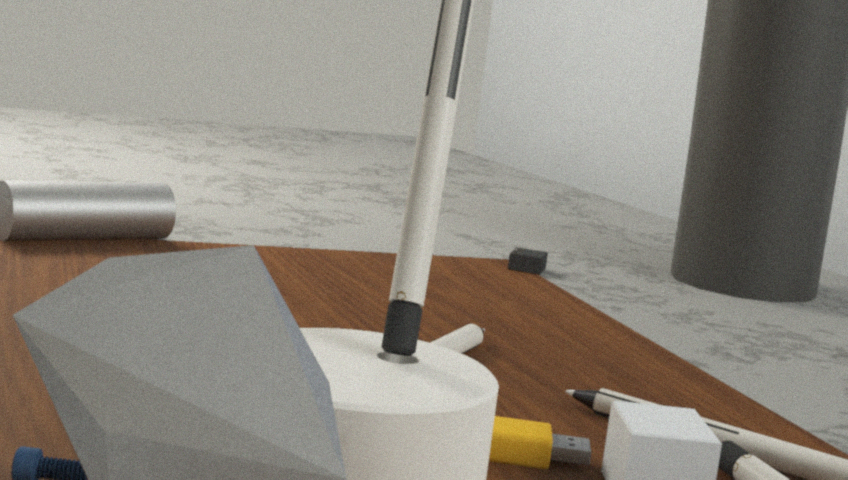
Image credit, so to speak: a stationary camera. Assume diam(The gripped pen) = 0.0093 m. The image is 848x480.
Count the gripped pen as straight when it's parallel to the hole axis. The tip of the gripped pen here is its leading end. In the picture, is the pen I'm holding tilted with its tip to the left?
Yes

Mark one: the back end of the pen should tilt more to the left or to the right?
left

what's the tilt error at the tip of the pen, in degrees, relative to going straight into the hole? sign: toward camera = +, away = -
+23°

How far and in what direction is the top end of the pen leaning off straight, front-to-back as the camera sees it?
23° away from the camera

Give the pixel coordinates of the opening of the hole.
[398, 357]

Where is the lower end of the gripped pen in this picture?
[397, 353]

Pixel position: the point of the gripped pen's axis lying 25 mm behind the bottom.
[413, 261]

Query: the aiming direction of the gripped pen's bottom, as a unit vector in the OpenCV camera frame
[-0.16, 0.96, -0.22]

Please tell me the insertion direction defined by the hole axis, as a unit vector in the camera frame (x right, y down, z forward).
[-0.12, 0.98, 0.17]

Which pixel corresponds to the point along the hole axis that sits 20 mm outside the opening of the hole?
[407, 284]

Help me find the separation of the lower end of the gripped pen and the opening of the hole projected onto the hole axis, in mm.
1.6 mm

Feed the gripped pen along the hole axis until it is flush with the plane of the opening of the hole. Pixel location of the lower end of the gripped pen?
[397, 358]
